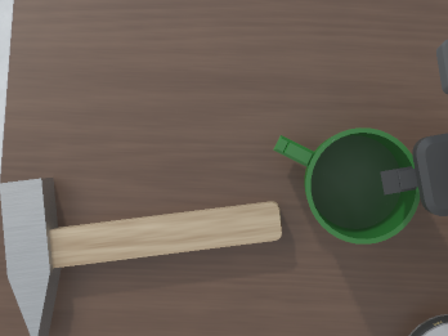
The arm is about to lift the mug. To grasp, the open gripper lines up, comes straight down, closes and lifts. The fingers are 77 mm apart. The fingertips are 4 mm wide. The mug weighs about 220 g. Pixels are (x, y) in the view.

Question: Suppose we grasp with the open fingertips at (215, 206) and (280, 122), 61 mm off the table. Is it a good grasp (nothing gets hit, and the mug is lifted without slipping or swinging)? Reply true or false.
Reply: false
